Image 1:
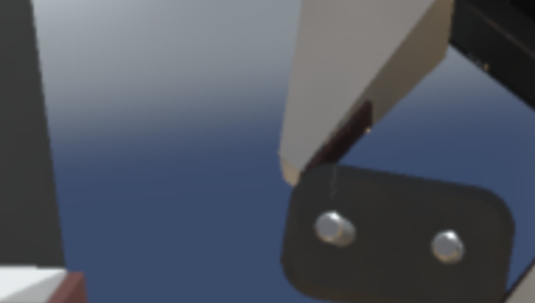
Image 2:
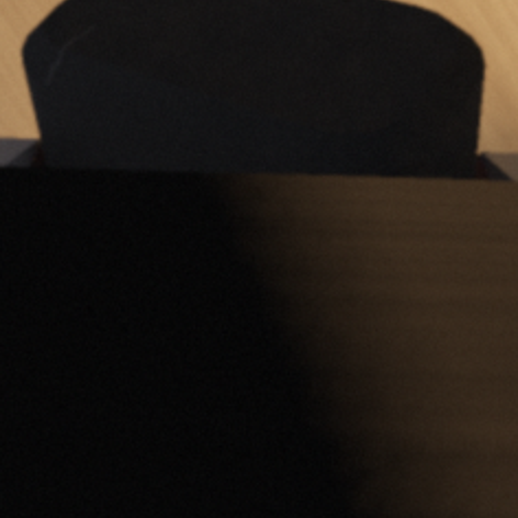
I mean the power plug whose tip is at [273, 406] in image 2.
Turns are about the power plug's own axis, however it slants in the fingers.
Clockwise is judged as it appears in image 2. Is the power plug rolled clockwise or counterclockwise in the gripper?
Clockwise

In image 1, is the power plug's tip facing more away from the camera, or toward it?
Toward
